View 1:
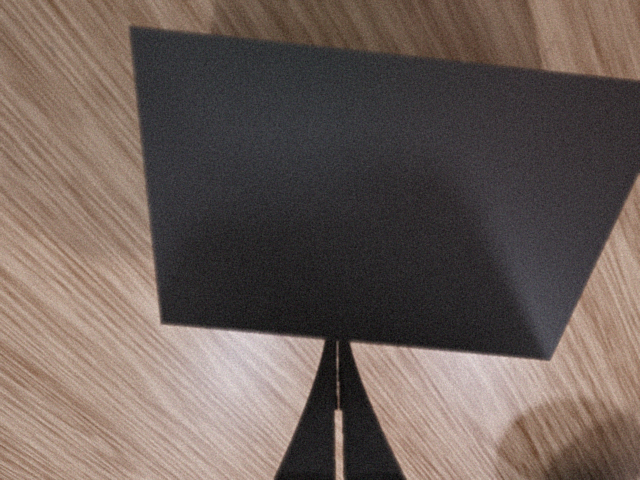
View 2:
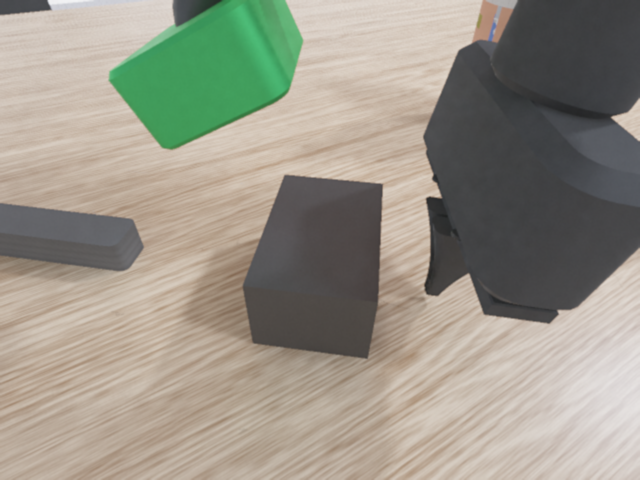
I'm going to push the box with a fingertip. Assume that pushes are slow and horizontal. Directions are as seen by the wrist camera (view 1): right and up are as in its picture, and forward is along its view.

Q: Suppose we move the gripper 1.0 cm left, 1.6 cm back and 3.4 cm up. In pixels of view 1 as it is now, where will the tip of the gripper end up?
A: (297, 219)

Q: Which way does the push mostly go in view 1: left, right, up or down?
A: up

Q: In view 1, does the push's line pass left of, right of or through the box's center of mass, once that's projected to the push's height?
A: Left of it

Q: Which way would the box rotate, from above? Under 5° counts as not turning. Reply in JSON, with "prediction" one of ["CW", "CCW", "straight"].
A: {"prediction": "CW"}

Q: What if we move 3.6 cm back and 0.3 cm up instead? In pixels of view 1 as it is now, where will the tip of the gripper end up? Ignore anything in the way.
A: (345, 369)

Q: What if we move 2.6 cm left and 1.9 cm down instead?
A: (247, 404)
